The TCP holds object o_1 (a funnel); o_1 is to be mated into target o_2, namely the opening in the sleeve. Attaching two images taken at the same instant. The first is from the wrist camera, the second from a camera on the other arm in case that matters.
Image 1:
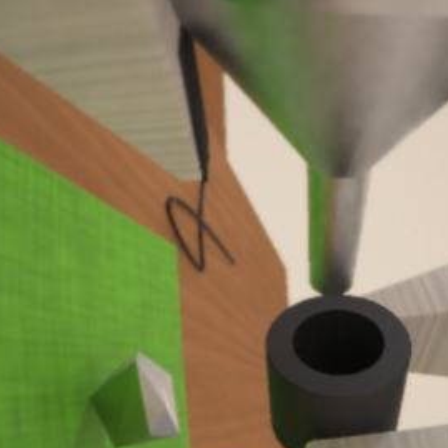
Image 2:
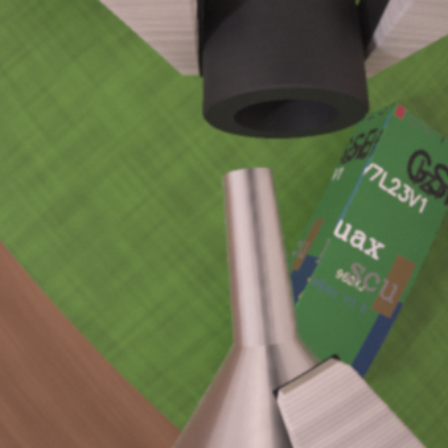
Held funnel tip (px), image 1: [331, 280]
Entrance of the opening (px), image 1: [338, 340]
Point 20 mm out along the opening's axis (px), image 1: [342, 256]
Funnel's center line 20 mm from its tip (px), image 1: [337, 193]
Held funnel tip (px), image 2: [247, 174]
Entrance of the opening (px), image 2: [286, 117]
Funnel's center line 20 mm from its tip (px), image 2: [261, 298]
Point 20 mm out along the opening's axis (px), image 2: [290, 238]
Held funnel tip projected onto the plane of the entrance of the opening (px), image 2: [246, 118]
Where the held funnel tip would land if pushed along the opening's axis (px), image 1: [330, 317]

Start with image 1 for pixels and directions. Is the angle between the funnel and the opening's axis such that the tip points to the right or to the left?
Left

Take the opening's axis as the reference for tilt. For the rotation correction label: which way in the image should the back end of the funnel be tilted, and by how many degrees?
Left, 2°

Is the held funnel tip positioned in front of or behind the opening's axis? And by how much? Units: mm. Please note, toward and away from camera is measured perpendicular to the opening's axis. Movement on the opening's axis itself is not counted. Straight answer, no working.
6.4 mm behind

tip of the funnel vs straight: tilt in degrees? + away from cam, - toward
+6°

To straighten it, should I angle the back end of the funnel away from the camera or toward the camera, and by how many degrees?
Away from the camera, 6 degrees

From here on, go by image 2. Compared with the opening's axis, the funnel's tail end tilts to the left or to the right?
Right
